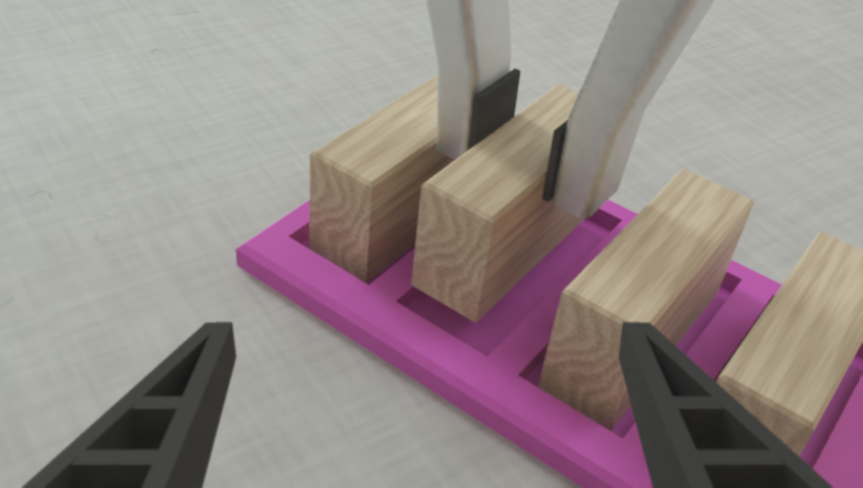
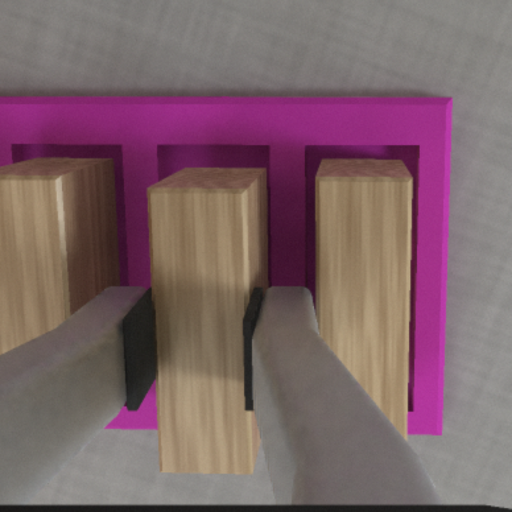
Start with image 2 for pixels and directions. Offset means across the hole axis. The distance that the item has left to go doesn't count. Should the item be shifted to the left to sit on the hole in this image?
Yes
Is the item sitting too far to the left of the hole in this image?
No
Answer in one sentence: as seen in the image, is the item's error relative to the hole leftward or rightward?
Its error is rightward.
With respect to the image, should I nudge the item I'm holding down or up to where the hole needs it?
up
